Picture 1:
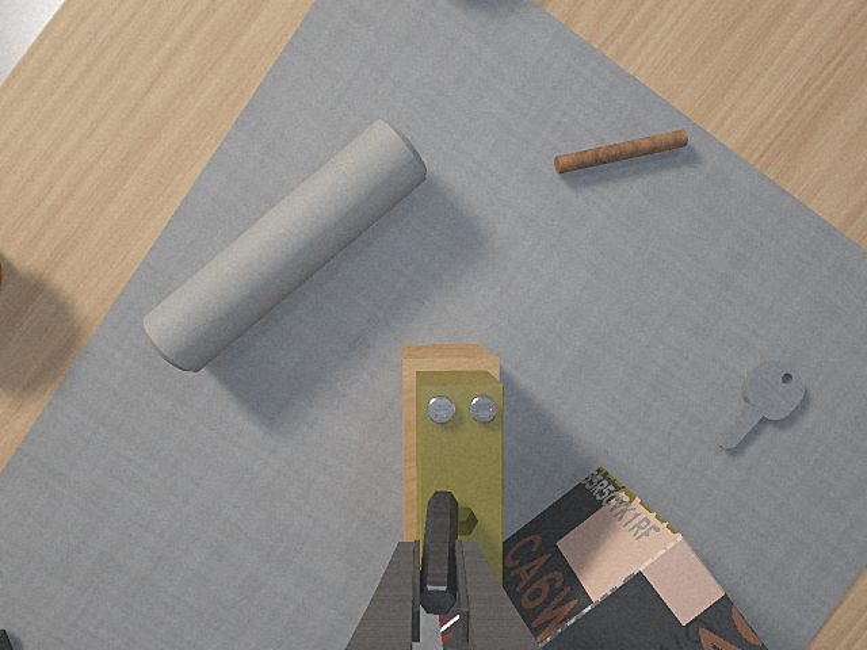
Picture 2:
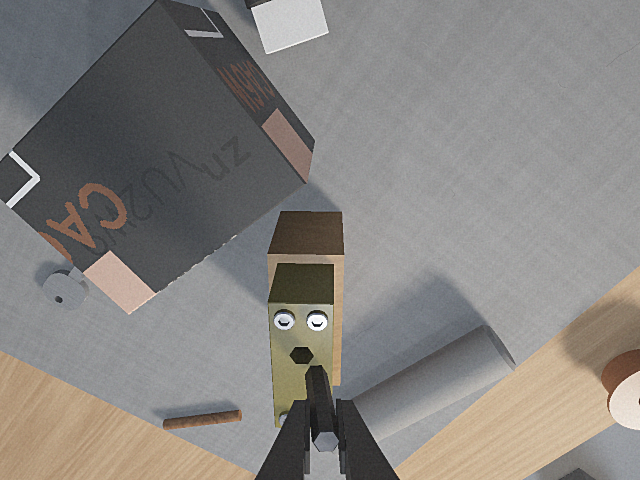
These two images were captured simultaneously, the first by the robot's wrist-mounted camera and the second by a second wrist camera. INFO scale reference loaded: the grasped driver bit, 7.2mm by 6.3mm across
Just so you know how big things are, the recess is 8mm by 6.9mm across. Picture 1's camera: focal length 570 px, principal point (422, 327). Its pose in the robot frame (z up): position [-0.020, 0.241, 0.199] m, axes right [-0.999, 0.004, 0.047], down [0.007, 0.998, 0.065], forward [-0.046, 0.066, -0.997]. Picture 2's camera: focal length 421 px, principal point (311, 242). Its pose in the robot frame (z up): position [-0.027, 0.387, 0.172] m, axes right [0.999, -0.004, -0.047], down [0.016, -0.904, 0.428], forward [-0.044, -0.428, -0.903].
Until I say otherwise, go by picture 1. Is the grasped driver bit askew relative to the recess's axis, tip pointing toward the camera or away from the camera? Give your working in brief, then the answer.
Tip at (443, 501)
30 mm back along its center line: (437, 594)
If it were straight, that would be at (456, 562)
The difference has a component of 28.5 px away from the camera
At about 5.24 px/mm, that's 28.5 / 5.24 = 5.4 mm
Its rear end leans asin(5.4 / 30) = 10° that way, so its tip points toward the camera
So: toward

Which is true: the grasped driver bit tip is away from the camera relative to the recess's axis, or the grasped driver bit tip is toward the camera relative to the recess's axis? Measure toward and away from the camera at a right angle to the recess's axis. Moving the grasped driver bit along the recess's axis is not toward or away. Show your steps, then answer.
Picture 1: tip at (443, 501), recess at (461, 521)
Picture 2: tip at (315, 373), recess at (301, 355)
Let g be the gap along the axis, d the offset away from picture 1's camera, and s the offset to the right in picture 1
s ≈ -3.1 mm
In picture 1 it looks -5.4 mm out along the axis: 0.4 g + 0.92 d + 0.02 s = -5.4
In picture 2 it looks 5.1 mm out along the axis: 0.65 g - 0.72 d + 0.25 s = 5.1
Solving: g = 1.8 mm, d = -6.6 mm
So: toward

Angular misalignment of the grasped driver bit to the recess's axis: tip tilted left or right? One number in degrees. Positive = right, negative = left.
10

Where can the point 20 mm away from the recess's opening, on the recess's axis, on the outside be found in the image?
(473, 560)

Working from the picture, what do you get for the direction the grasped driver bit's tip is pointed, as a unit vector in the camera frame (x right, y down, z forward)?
[0.07, -0.28, 0.96]

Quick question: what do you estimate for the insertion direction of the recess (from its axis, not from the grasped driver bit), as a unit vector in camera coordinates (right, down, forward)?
[-0.05, -0.07, 1.00]

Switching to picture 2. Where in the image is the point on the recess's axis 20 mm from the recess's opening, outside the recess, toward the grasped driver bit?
(296, 404)

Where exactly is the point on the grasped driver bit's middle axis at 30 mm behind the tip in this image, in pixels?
(325, 436)

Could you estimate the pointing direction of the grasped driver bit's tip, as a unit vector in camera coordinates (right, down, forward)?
[-0.07, -0.22, 0.97]

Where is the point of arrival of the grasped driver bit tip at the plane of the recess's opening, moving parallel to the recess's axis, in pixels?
(316, 369)

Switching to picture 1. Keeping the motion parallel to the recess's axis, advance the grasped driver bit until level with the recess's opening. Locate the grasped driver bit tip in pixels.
(442, 498)
